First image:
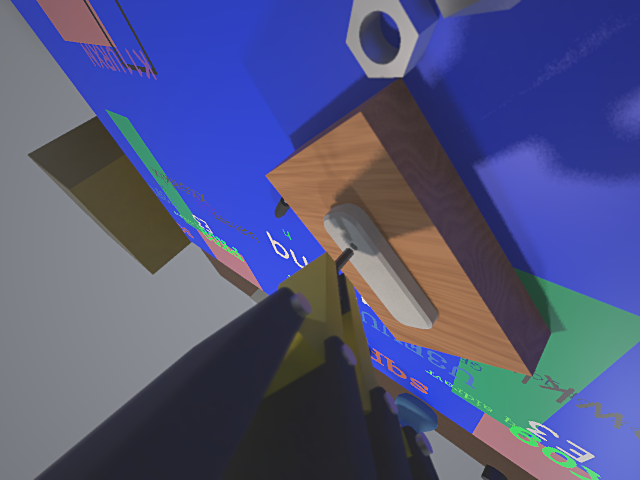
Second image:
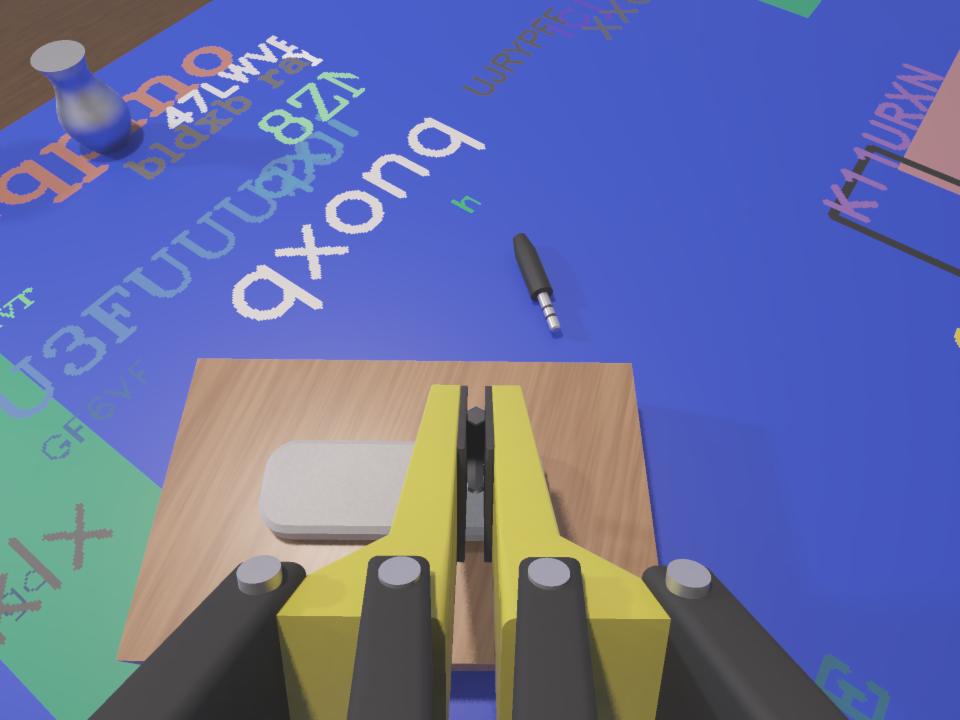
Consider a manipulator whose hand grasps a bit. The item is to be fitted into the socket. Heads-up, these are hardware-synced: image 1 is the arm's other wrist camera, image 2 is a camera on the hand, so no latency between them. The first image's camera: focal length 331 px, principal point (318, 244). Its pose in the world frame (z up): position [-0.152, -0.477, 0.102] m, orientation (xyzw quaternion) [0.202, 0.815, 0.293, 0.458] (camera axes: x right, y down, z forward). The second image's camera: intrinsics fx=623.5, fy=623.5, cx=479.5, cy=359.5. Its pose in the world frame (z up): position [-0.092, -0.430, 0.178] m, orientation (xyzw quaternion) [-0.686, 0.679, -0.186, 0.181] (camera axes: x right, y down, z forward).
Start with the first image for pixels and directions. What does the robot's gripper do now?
It's lined up and straight, so push it straight in.
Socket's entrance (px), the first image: (353, 246)
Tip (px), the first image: (350, 250)
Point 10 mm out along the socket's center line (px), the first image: (338, 264)
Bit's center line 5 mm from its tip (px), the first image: (343, 259)
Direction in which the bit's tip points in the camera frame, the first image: [0.63, -0.66, 0.41]
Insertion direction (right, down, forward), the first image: [0.63, -0.66, 0.41]
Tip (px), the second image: (475, 482)
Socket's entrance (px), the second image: (475, 485)
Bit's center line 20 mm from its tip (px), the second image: (475, 449)
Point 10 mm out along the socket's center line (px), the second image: (475, 470)
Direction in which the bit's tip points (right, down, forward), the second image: [-0.01, 0.50, 0.87]
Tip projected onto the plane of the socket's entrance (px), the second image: (475, 485)
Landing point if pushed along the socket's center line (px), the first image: (353, 246)
